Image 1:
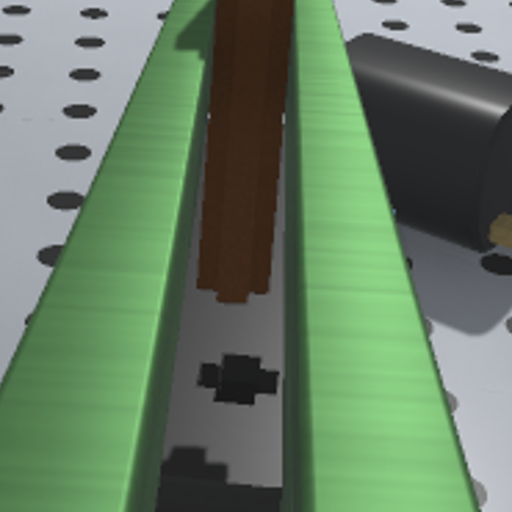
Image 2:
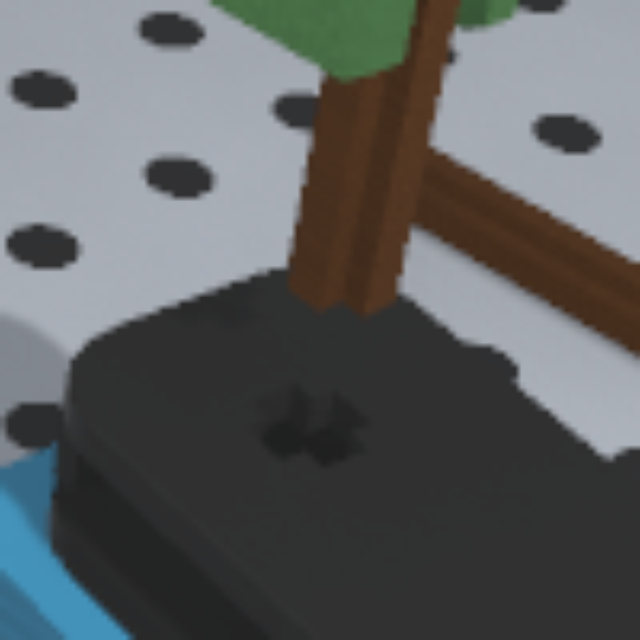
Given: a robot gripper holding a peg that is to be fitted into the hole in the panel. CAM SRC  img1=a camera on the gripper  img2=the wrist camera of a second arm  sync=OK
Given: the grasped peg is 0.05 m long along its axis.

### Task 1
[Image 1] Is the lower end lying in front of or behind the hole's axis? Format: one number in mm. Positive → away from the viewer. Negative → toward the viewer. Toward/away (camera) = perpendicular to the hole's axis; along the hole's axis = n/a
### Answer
-0.8

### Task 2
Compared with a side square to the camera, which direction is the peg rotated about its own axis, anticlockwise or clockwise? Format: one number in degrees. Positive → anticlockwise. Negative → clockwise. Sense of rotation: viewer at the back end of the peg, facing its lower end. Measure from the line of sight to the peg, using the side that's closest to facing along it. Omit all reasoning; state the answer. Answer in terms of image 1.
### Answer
0

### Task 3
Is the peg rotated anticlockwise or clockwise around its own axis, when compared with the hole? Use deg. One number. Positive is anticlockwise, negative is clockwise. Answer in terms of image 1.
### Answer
4

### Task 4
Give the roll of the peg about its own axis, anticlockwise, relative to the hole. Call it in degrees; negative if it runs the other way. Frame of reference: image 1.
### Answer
4
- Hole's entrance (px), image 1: (238, 378)
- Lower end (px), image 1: (233, 286)
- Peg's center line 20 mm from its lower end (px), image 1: (245, 133)
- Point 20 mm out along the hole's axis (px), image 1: (249, 231)
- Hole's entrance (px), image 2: (308, 424)
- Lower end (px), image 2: (340, 288)
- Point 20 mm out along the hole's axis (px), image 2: (348, 227)
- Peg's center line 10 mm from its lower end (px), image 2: (360, 185)
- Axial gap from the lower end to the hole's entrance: 13.0 mm
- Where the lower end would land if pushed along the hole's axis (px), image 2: (314, 413)
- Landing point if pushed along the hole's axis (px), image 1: (226, 381)
